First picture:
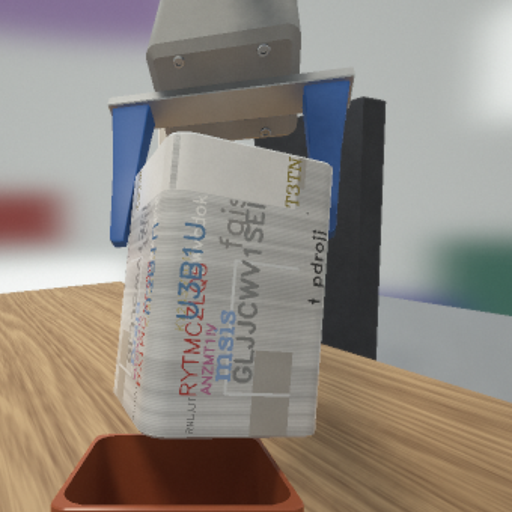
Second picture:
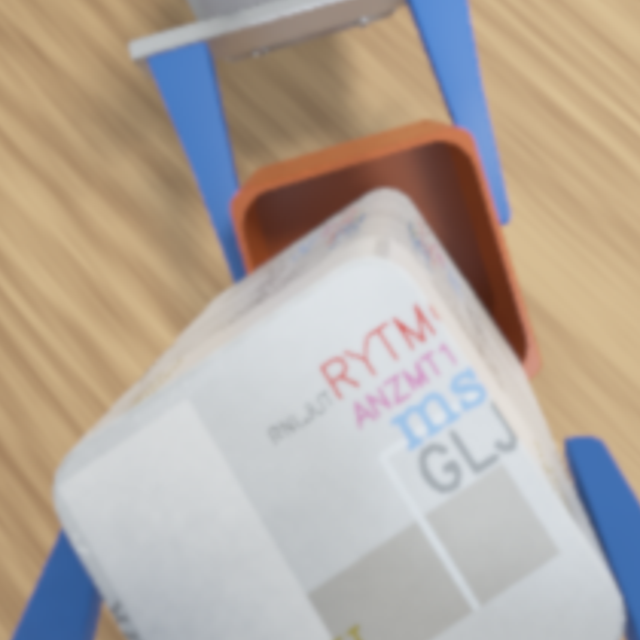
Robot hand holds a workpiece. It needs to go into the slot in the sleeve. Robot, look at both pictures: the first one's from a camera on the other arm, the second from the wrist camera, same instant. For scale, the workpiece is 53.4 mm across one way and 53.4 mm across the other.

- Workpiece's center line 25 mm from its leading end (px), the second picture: [355, 391]
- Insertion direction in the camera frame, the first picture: [0.00, 0.99, -0.11]
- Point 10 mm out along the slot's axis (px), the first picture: [177, 427]
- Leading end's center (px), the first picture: [203, 410]
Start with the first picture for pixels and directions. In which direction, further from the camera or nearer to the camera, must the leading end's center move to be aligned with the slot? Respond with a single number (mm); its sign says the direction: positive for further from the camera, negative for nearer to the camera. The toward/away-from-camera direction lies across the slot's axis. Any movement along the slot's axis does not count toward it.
-9
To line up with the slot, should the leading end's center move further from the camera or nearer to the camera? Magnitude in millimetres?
9 mm nearer
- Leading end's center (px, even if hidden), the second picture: [362, 350]
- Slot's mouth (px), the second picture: [384, 284]
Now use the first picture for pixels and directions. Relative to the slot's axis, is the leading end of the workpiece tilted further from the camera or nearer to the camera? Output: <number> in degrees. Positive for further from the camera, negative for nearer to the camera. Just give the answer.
2
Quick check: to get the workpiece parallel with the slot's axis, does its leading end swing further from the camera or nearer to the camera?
Nearer
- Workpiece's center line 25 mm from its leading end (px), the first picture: [210, 334]
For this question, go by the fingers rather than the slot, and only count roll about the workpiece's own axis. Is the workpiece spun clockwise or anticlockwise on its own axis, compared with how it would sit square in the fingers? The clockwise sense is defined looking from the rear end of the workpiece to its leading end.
Anticlockwise
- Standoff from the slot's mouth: 13 mm
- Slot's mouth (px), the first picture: [177, 462]
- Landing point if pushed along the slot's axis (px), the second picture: [359, 332]
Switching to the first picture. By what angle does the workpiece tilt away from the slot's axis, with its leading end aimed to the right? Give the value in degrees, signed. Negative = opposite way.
-5
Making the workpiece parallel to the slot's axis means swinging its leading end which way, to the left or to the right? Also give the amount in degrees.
5° right
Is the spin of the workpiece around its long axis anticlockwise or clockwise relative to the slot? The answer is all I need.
Anticlockwise
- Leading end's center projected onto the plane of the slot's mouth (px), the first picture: [203, 452]
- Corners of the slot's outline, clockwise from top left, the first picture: [100, 435], [253, 435], [299, 505], [55, 505]
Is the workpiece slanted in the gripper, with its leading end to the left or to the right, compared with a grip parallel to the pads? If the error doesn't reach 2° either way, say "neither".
Left
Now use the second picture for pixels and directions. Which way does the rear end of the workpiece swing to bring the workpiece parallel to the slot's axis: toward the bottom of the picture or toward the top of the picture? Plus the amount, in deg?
1° down
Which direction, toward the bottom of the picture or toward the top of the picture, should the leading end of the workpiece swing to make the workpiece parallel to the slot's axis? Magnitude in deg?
1° up
